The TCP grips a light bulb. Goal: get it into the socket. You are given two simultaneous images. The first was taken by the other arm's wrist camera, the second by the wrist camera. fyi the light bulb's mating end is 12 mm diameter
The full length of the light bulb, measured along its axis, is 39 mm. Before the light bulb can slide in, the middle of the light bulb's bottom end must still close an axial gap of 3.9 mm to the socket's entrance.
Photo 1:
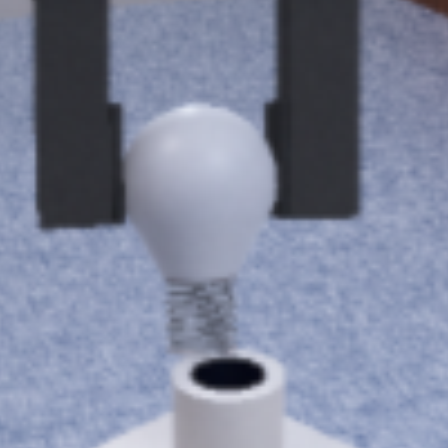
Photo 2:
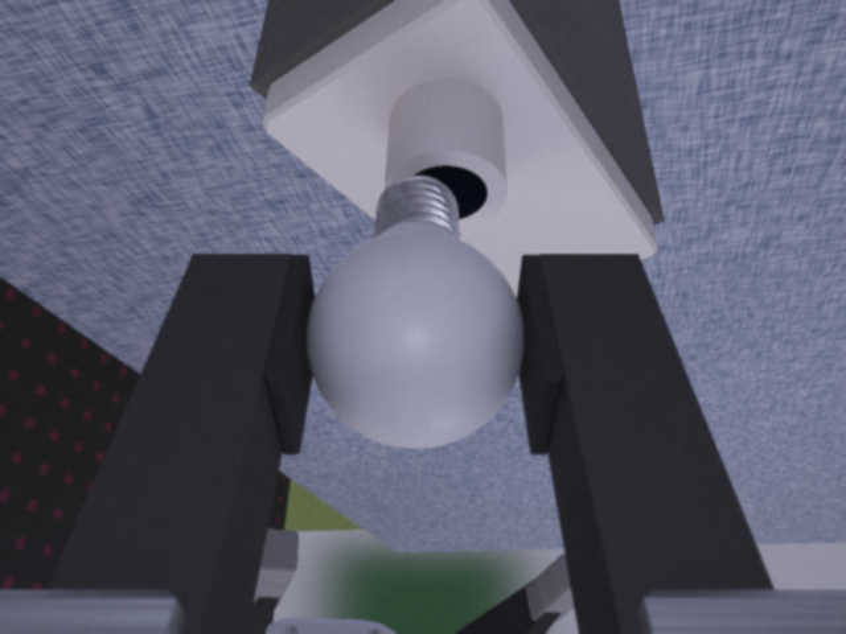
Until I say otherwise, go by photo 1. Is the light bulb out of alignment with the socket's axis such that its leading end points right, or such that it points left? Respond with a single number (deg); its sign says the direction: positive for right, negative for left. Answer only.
1
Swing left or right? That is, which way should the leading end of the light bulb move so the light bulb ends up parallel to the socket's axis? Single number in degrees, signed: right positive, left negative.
-1
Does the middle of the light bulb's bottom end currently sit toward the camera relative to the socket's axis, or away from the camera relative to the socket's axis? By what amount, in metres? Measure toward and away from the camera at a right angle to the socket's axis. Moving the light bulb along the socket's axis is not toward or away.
0.0006 m away
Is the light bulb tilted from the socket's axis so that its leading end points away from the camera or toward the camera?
toward
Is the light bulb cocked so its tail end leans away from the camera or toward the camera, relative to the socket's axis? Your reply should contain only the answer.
away
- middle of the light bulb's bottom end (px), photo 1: (201, 350)
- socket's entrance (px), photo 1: (228, 373)
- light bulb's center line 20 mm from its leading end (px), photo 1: (199, 224)
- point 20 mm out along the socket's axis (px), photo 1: (229, 258)
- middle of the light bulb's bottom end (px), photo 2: (417, 209)
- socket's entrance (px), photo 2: (445, 194)
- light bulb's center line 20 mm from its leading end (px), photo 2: (416, 300)
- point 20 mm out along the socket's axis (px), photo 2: (444, 311)
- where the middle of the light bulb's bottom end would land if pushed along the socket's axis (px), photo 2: (417, 188)
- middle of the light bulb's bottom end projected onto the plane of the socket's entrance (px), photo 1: (201, 372)
